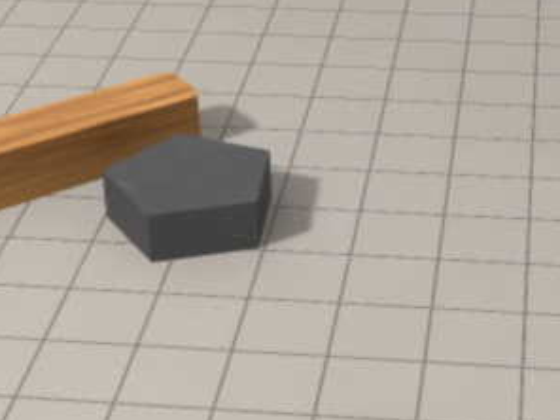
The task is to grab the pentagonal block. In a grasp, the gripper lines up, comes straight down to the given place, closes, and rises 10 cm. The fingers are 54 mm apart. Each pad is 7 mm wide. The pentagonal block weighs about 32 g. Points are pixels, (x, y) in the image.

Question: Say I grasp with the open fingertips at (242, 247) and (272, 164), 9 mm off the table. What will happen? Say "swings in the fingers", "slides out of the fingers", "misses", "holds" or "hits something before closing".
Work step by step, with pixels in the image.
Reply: Way in: clear.
The fingers overlap it by 8 mm from their tips.
Width at the pads: 38 mm
Once gripped, the pads press on it about 20° from head-on.
Weight: about 32 g
Center of mass: (192, 196), 23 mm horizontally from the middle of where it's gripped
The pads can hold that.
Answer: holds
